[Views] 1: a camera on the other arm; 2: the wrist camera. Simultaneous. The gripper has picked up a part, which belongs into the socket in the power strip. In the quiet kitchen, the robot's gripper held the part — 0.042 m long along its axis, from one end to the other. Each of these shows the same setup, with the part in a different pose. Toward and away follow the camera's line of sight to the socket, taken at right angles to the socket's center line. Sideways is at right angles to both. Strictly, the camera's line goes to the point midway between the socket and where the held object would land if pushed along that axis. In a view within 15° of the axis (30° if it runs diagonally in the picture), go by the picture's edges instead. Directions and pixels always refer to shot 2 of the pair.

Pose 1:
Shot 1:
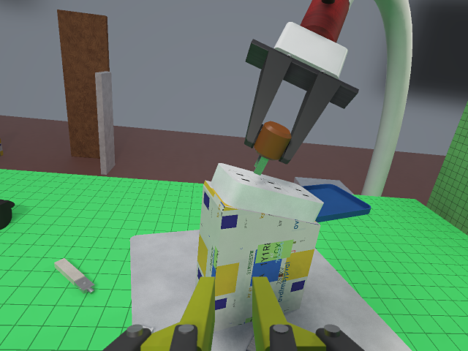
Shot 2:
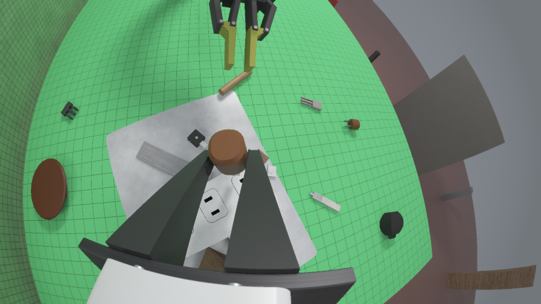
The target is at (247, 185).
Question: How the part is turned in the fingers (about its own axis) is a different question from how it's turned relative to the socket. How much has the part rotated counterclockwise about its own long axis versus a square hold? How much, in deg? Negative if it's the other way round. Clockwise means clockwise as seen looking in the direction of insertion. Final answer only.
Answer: 5.8
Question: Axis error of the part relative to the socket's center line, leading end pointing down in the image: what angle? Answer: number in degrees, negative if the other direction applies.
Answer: 12.9
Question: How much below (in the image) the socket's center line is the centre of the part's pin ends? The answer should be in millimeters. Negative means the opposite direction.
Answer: -14.2
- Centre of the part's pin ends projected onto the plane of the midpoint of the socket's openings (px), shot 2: (237, 169)

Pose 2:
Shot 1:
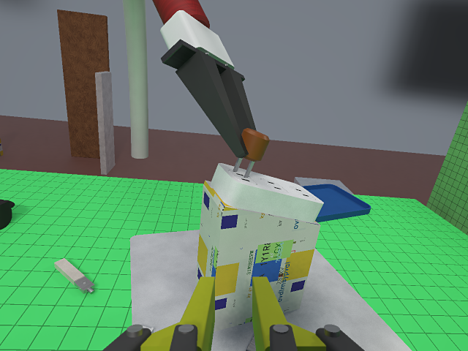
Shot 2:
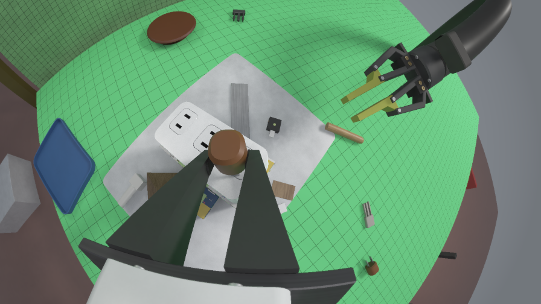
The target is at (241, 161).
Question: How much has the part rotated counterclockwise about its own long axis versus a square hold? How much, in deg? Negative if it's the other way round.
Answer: 0.0
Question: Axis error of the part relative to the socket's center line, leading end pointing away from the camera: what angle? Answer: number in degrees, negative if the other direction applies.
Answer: 0.0
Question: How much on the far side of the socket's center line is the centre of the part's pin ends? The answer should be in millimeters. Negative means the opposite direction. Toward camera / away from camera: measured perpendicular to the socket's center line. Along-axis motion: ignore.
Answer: -3.0
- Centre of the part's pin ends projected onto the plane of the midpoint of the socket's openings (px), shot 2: (236, 167)

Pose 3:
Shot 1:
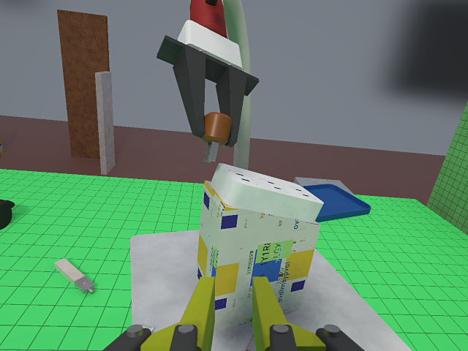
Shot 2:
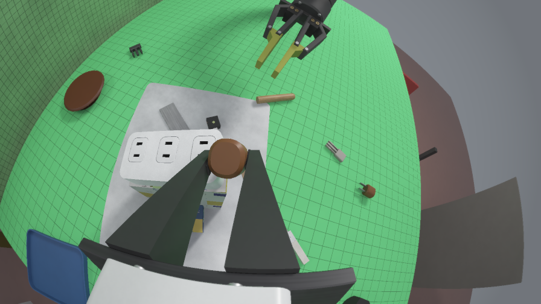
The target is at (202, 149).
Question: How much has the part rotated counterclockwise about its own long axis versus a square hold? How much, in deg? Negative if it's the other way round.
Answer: -7.7
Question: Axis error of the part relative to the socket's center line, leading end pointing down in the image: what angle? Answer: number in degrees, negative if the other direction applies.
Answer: -21.2
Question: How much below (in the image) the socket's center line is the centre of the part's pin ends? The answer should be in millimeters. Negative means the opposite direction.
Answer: 10.4
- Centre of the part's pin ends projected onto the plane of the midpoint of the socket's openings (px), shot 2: (237, 160)

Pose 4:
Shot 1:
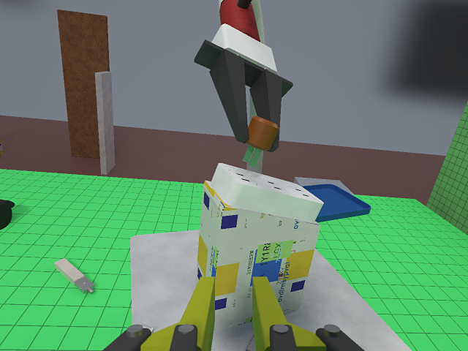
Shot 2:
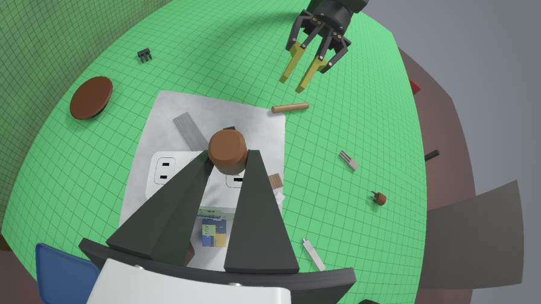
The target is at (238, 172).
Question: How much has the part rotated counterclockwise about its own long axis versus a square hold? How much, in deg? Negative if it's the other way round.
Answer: 0.0
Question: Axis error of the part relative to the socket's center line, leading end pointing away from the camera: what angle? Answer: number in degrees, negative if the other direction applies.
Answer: 0.0
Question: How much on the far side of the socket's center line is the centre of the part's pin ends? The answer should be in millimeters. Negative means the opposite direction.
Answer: 0.0
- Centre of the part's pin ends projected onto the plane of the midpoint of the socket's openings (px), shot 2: (238, 172)
